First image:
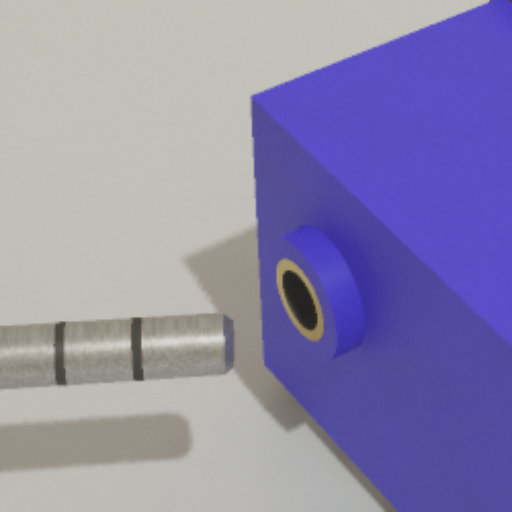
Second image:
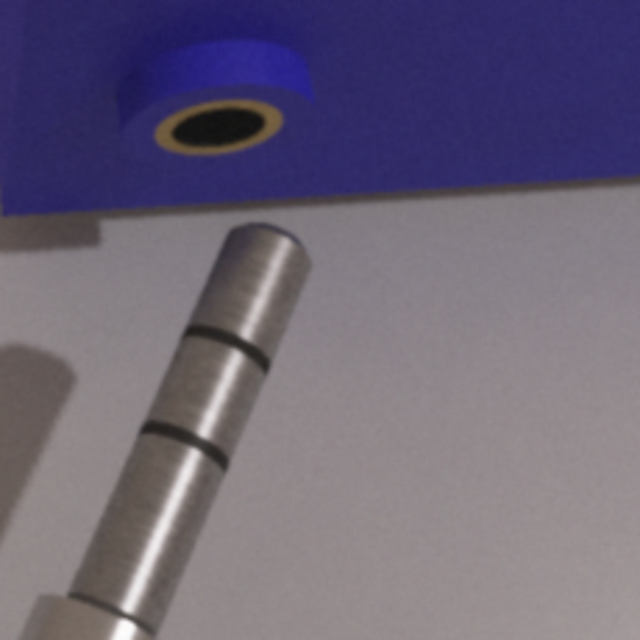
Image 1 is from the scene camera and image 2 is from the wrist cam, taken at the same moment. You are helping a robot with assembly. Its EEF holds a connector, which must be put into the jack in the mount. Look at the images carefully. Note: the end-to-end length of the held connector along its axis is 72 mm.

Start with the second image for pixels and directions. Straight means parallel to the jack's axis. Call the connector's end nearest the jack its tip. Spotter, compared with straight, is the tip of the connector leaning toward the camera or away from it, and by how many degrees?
Away from the camera, 8°

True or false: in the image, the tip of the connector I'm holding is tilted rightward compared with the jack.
True

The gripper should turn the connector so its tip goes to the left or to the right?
So the tip goes to the left.

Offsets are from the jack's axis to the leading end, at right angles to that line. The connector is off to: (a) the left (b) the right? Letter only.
b

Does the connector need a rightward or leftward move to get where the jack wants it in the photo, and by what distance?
Leftward, 2.7 mm
